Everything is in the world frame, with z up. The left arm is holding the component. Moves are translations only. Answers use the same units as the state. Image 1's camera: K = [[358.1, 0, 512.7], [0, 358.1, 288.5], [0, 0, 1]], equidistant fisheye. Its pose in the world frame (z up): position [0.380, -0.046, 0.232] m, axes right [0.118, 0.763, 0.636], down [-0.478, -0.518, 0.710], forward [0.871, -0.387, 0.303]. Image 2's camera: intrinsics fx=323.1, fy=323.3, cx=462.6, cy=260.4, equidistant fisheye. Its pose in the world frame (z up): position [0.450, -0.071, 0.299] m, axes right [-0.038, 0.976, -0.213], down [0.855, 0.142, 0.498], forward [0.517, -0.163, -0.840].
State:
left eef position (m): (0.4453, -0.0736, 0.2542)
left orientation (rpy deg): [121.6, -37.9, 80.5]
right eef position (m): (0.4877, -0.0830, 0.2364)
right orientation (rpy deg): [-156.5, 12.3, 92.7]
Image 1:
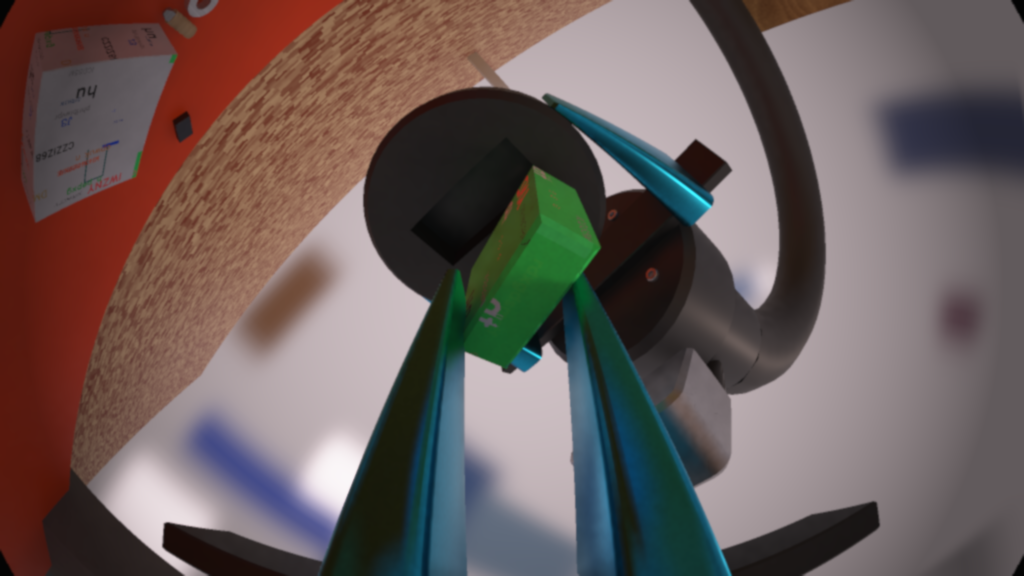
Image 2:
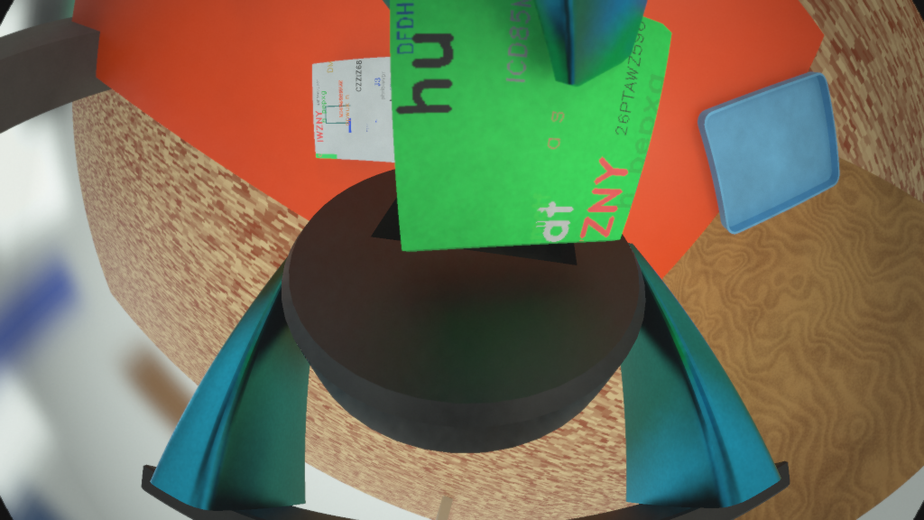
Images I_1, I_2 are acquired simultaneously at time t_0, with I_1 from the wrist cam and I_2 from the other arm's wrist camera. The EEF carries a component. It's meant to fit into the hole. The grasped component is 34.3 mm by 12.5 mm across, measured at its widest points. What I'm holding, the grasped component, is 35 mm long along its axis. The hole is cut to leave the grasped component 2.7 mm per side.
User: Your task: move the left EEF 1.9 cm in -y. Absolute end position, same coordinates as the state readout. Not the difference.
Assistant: (0.4453, -0.0926, 0.2542)
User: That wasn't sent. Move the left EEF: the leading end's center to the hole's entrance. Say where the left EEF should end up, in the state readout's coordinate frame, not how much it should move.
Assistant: (0.4510, -0.0808, 0.2423)
